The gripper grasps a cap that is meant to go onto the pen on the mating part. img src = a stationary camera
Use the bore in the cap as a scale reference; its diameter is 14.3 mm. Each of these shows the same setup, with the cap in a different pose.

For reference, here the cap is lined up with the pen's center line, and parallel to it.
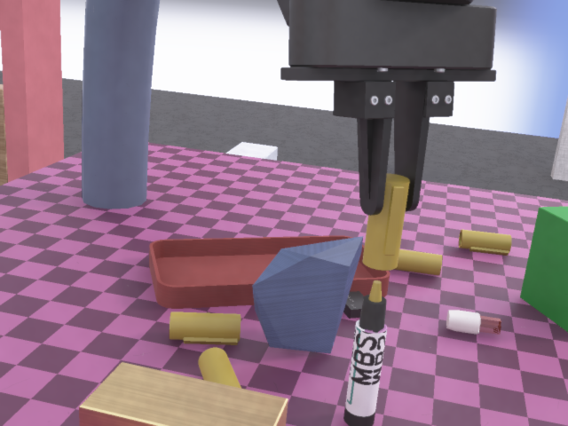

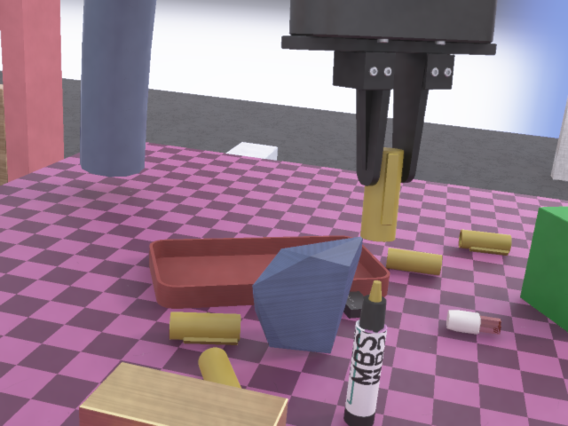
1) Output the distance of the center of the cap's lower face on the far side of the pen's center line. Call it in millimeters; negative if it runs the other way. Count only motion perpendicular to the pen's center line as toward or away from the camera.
+3
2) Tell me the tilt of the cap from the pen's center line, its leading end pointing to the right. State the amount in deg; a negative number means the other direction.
+2
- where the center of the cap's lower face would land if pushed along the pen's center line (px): [372, 278]

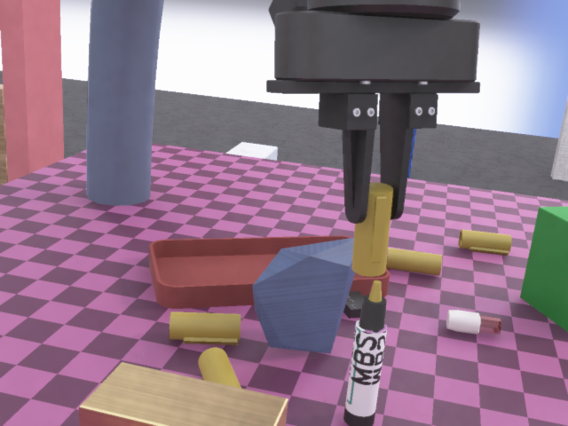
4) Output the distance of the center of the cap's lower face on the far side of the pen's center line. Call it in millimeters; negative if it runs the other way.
+8
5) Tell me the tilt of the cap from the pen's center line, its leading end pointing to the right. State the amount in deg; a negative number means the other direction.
+2
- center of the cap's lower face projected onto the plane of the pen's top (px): [367, 274]

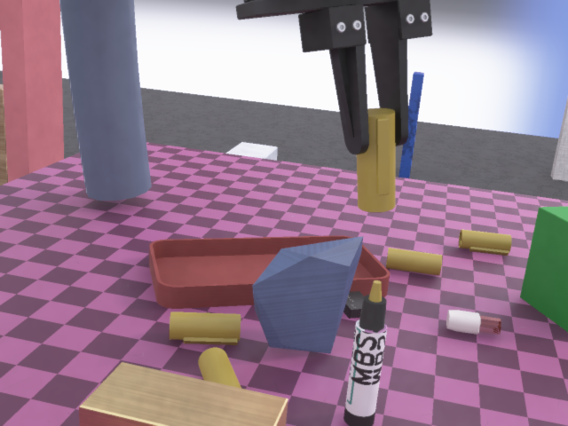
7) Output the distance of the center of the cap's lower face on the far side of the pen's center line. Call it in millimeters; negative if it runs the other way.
-15
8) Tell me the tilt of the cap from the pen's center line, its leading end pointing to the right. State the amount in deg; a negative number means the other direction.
+8
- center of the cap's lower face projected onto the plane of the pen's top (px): [365, 292]
